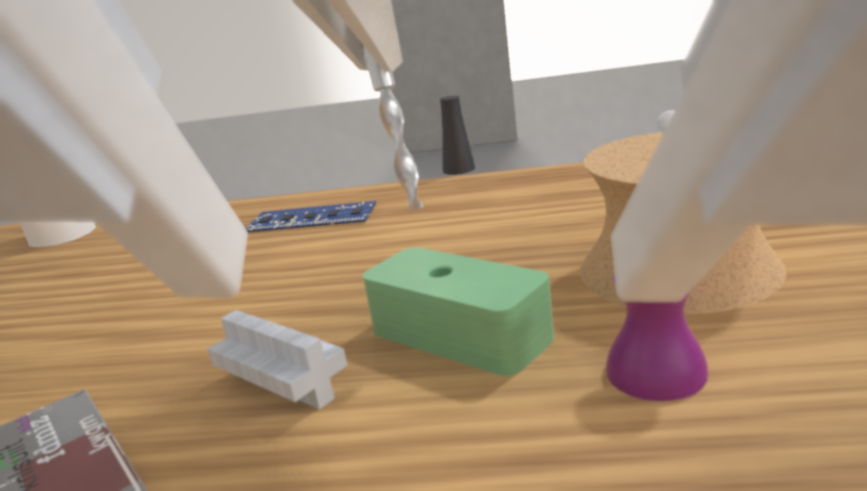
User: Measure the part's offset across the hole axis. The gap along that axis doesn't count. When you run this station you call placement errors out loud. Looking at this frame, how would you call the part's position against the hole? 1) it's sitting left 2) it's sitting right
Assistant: 1
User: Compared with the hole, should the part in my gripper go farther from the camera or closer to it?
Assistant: It should go farther from the camera.
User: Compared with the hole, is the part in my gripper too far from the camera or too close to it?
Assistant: It's too close to the camera.
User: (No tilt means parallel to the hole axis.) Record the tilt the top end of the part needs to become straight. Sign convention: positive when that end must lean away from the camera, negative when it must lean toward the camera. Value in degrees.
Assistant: -14.5°
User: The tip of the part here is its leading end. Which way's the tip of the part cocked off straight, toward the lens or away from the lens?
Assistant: Toward
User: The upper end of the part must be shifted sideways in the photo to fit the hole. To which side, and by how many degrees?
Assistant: Right, 5.8°
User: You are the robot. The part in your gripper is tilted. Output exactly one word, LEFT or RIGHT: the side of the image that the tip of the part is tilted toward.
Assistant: RIGHT
